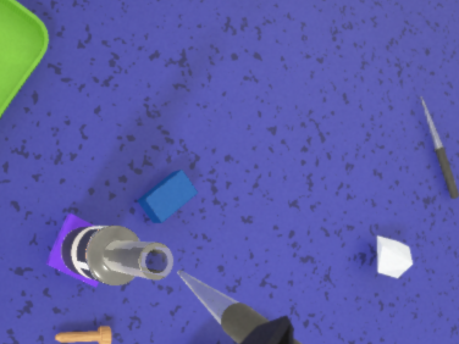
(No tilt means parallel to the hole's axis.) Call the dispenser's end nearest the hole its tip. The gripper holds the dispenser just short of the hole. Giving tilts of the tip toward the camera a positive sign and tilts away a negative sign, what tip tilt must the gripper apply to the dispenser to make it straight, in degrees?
+4°
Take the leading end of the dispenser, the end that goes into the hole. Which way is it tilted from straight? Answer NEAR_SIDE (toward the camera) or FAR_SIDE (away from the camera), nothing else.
FAR_SIDE
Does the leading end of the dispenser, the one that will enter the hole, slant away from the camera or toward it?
away
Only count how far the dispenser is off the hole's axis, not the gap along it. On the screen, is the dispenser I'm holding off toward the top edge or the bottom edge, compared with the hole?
bottom
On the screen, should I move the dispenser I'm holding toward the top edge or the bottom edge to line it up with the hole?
top
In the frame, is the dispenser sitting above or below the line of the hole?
Below
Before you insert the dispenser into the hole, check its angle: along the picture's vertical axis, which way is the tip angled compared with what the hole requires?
Up
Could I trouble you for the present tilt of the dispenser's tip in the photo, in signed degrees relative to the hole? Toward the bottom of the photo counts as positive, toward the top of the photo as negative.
-11°
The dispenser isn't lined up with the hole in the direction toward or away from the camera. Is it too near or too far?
Too far
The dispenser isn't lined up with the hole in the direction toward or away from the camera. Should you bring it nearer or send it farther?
Nearer
